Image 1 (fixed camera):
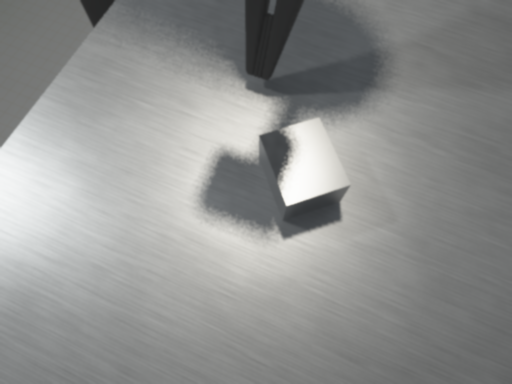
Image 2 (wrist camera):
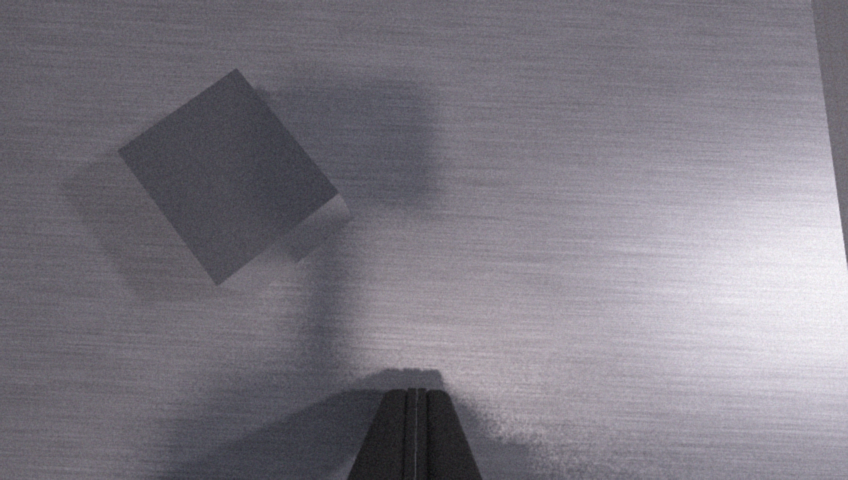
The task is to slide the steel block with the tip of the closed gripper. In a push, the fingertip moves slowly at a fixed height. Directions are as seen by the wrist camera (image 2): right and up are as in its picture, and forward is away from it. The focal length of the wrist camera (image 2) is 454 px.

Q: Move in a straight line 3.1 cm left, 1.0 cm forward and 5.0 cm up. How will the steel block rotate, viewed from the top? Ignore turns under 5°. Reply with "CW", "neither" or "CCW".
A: CCW

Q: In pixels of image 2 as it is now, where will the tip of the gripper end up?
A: [294, 186]

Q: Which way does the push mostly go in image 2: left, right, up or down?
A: up

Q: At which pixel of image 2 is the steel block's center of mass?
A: [246, 188]

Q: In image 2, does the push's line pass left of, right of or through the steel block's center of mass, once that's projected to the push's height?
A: Right of it

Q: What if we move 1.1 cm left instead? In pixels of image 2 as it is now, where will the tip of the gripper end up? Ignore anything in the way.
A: [370, 398]

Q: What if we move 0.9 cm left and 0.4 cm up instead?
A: [379, 379]
